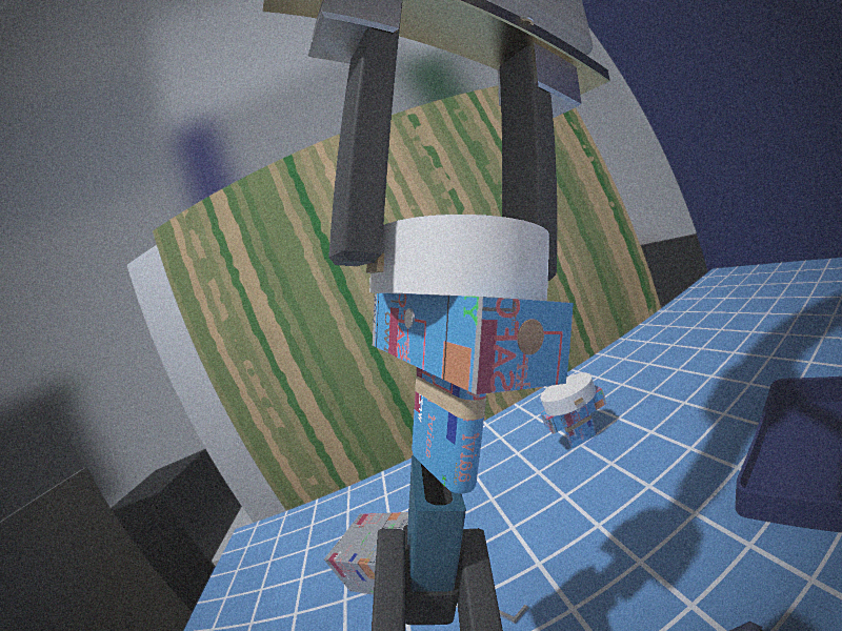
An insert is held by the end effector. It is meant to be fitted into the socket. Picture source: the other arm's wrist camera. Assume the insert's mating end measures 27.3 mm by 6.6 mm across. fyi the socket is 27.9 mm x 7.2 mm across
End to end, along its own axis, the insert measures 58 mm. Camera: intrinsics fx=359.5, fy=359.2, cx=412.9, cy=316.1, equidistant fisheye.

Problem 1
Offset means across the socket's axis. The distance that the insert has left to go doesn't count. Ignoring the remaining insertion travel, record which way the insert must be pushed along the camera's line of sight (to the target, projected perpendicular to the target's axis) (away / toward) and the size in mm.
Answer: Away, 8.0 mm

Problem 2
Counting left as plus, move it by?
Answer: 1.3 mm

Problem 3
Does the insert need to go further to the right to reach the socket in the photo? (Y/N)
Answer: N

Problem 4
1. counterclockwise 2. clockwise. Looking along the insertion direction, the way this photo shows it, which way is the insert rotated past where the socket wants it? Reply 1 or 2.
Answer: 1

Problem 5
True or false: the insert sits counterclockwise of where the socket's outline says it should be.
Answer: True.
